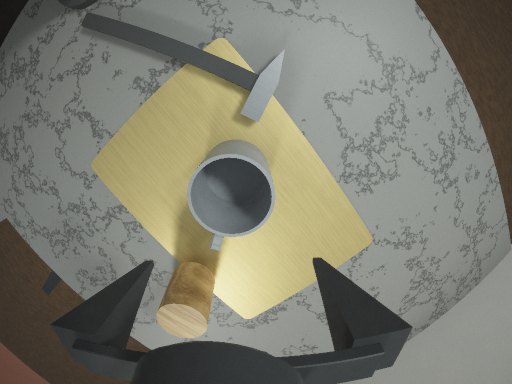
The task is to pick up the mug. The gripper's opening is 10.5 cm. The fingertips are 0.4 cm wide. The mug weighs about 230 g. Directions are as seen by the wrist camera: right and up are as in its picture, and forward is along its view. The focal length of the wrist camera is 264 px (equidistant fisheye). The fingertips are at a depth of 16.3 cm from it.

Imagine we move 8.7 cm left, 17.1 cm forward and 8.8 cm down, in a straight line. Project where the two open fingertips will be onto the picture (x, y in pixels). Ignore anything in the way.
[145, 287] and [218, 289]

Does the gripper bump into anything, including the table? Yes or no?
No

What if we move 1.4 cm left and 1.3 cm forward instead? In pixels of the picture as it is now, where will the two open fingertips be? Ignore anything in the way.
[142, 256] and [289, 255]

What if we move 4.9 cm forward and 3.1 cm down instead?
[176, 282] and [299, 280]
